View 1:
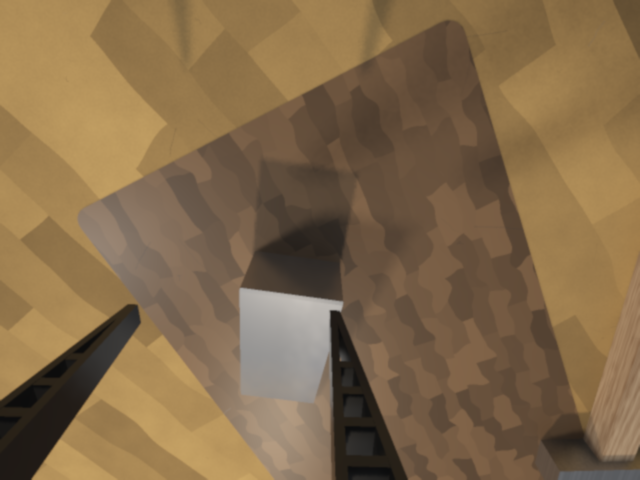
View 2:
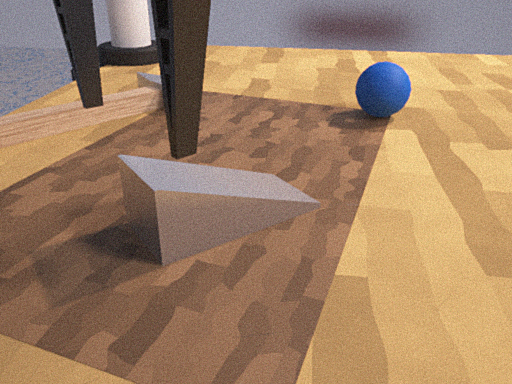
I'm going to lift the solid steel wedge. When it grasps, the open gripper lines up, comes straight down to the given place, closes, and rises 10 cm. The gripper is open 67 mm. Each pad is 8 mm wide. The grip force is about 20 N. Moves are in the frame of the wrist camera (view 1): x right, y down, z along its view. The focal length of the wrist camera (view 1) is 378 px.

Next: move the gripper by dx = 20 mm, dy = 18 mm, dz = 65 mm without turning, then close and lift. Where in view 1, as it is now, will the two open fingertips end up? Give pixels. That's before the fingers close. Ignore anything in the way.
(237, 324) and (365, 327)

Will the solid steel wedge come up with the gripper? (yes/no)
yes

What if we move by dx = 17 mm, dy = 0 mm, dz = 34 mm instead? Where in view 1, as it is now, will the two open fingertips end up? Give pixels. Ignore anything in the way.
(214, 298) and (365, 303)
